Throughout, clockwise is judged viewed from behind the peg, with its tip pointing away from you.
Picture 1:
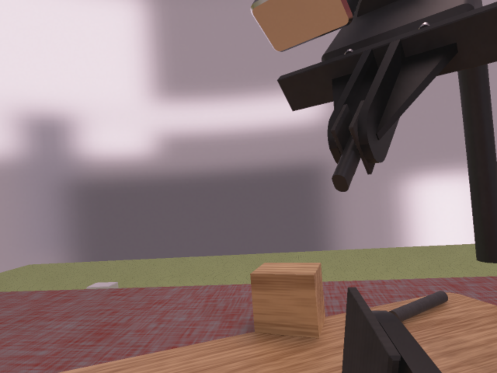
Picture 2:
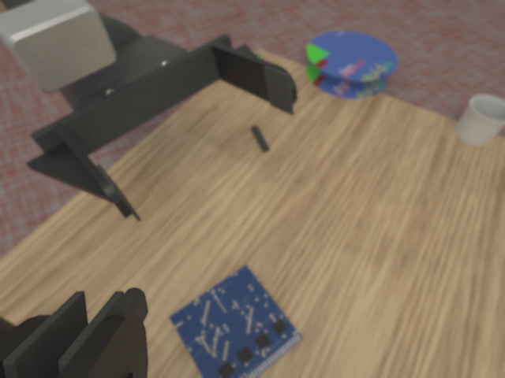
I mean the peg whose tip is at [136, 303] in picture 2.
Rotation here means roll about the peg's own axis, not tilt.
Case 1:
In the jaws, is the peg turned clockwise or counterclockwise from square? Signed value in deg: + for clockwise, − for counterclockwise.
-6
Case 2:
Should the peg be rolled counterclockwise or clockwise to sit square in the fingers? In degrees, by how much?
clockwise, 6 degrees
